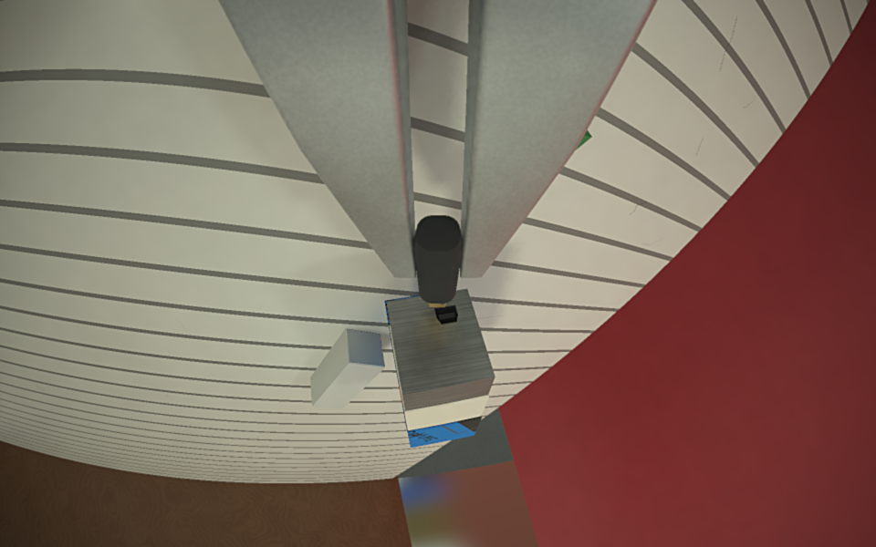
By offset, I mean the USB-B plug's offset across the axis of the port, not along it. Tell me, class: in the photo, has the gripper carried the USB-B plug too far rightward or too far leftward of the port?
It has carried it too far leftward.
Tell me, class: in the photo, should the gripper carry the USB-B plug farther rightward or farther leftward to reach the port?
It should carry it farther rightward.
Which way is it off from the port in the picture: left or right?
Left
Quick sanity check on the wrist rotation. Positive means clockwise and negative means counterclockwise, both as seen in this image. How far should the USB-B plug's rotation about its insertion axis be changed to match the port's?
-12°
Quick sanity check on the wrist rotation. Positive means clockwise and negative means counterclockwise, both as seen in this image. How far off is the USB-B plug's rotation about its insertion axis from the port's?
12°
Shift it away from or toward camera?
Toward
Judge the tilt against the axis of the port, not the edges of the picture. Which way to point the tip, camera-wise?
Toward the camera.
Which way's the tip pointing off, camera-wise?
Away from the camera.
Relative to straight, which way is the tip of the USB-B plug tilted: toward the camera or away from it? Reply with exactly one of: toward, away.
away
